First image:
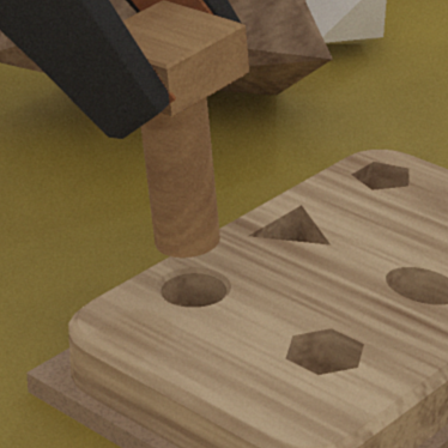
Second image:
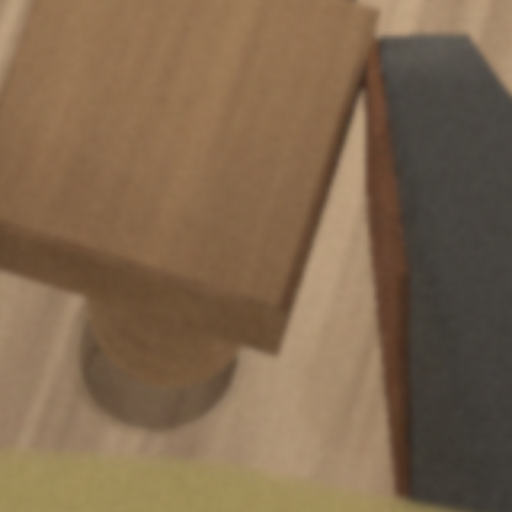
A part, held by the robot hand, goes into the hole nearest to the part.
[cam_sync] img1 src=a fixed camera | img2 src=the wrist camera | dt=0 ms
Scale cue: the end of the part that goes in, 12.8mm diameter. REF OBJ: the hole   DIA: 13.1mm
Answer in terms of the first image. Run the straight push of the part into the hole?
Not yet. Tilt the part's top 4 degrees right, pivoting on its lower end. Move the part 1.1 mm right and 1.4 mm farther from the camera. Then push it straight in.
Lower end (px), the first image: (187, 239)
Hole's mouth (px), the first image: (193, 286)
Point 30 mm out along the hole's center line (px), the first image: (191, 153)
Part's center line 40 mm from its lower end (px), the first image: (167, 56)
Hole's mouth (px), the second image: (157, 348)
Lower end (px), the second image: (171, 305)
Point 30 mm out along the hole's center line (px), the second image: (133, 218)
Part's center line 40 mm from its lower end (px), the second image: (171, 135)
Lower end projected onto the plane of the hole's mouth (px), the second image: (178, 352)
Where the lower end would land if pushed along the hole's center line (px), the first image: (188, 290)

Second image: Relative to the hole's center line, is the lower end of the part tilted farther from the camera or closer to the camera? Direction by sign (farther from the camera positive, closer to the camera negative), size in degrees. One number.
+4

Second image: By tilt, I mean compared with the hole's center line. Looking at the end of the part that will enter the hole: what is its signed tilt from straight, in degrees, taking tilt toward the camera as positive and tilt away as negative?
-4°
